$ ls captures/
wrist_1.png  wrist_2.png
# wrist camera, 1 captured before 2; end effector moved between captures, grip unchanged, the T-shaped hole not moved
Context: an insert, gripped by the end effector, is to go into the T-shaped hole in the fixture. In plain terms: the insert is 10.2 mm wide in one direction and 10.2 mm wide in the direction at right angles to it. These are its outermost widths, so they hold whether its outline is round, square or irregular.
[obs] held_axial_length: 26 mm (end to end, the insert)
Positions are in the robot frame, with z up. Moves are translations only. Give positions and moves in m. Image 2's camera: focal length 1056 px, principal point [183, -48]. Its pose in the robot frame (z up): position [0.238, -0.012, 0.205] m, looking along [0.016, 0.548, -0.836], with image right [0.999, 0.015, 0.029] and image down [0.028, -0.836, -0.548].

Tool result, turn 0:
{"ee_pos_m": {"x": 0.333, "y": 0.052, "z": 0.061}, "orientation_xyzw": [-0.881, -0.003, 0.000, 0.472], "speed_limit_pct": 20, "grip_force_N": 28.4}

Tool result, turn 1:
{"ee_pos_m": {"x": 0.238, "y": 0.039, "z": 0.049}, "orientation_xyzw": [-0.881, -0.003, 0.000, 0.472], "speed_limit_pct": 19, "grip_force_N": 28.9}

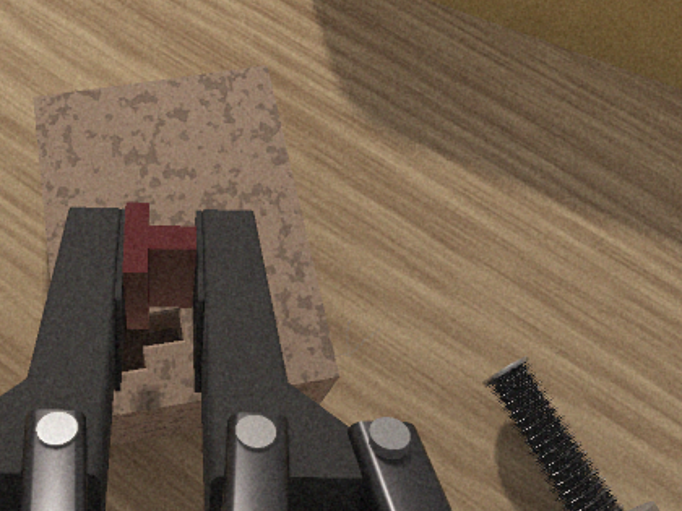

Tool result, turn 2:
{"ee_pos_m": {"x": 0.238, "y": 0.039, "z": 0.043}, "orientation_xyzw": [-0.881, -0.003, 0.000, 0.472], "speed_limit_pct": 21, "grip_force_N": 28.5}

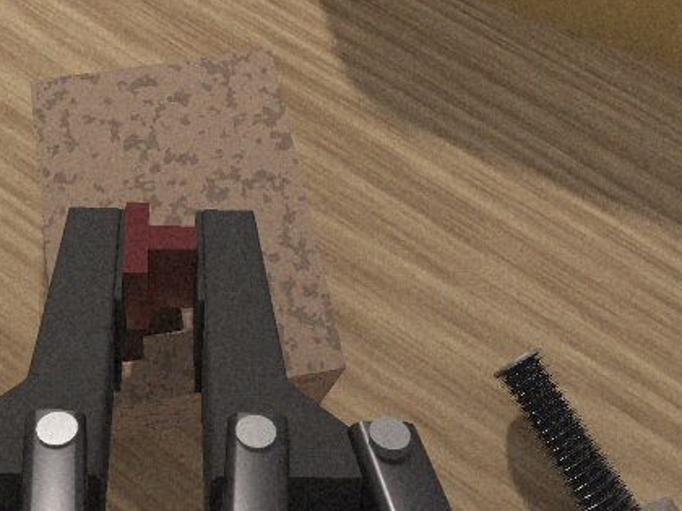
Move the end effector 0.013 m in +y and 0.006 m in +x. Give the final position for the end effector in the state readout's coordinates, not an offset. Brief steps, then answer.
Now at {"x": 0.238, "y": 0.039, "z": 0.043}
Move by {"x": 0.006, "y": 0.013, "z": 0.000}
x: 0.238 + 0.006 = 0.244
y: 0.039 + 0.013 = 0.052
z: 0.043 + 0.000 = 0.043
So: {"x": 0.244, "y": 0.052, "z": 0.043}
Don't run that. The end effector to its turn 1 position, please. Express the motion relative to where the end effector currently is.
{"x": 0.000, "y": 0.000, "z": 0.006}
